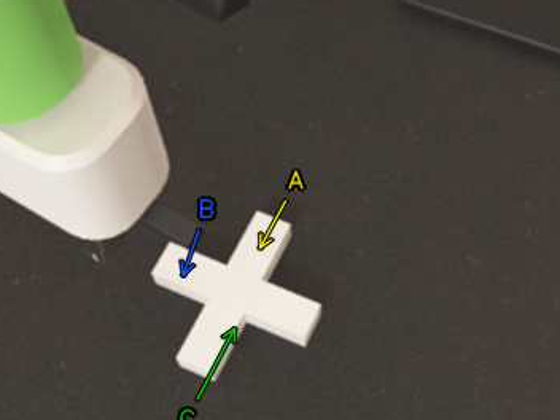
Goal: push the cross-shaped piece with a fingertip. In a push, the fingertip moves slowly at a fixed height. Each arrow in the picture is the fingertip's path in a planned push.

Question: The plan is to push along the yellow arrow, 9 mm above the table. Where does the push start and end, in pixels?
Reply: From (285, 200) to (260, 247)

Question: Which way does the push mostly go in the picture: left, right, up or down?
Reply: down

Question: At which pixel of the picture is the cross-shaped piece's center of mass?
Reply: (236, 293)

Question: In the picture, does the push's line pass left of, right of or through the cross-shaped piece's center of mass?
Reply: Through it

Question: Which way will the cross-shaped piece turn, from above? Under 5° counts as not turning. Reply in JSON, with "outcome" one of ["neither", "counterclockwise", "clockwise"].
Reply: {"outcome": "neither"}
